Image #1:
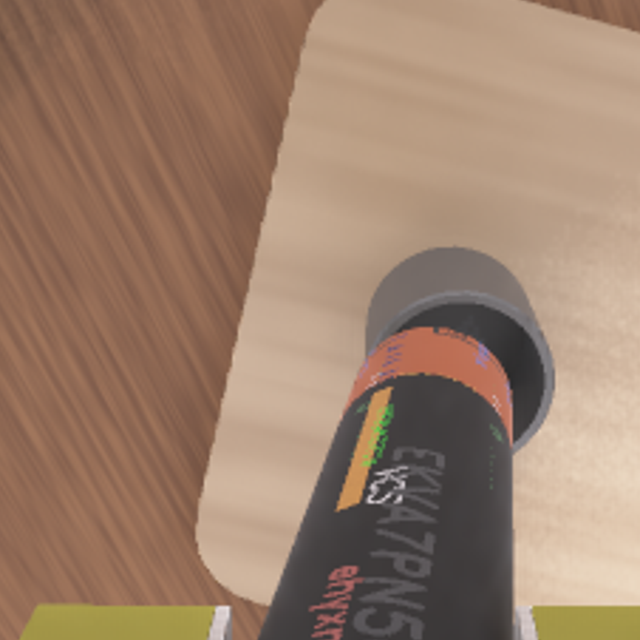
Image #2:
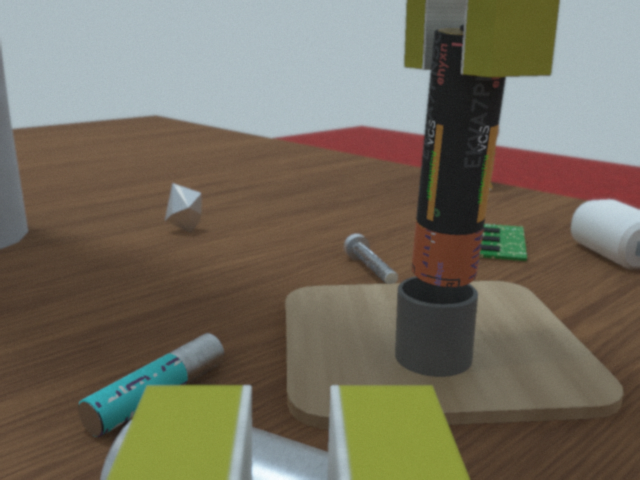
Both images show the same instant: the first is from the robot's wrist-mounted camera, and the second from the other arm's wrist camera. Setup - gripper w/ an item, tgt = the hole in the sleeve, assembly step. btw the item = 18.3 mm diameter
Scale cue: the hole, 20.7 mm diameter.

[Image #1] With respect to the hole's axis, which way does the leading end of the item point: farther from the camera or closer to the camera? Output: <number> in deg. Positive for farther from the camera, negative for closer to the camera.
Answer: +1
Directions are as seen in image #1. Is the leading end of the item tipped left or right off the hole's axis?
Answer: right
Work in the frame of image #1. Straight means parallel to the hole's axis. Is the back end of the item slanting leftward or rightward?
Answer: It slants leftward.
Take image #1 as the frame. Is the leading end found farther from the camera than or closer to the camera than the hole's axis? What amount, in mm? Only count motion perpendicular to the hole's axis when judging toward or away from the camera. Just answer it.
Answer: closer, 1.0 mm
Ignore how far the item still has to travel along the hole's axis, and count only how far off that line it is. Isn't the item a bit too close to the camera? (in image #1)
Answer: Yes
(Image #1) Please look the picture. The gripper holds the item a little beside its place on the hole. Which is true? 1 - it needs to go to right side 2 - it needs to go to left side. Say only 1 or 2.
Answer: 1
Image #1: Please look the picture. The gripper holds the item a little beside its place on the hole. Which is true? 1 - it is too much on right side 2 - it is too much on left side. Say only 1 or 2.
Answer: 2
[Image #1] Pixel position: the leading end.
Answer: (432, 402)
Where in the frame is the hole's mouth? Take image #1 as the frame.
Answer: (459, 384)
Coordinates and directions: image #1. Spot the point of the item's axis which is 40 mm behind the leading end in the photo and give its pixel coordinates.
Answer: (400, 582)
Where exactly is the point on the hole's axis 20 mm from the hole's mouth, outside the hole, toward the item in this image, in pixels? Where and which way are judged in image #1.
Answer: (472, 453)
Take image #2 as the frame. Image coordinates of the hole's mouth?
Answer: (437, 289)
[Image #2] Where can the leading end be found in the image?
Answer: (443, 272)
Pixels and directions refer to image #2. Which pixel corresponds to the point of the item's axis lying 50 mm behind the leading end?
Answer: (465, 94)
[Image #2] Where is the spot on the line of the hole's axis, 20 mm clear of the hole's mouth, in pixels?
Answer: (441, 224)
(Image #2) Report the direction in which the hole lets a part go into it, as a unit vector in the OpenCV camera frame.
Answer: [0.00, 0.95, 0.32]
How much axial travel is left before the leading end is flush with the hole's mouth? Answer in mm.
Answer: 6.9 mm
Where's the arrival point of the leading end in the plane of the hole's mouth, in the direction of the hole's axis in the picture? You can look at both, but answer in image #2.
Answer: (442, 294)
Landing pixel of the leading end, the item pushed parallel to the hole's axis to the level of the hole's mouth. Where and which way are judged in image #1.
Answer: (429, 380)
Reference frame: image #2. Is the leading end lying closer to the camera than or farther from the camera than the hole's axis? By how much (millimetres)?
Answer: closer, 3.4 mm
